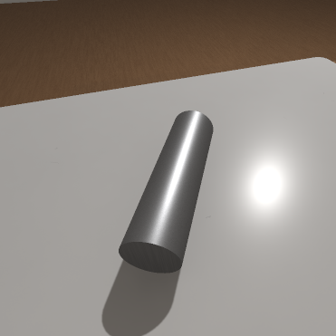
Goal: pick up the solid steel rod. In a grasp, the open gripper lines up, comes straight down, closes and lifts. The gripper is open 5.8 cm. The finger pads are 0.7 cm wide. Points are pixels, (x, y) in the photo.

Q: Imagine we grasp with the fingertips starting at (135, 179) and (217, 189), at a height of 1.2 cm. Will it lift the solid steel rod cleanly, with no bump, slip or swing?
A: Yes.
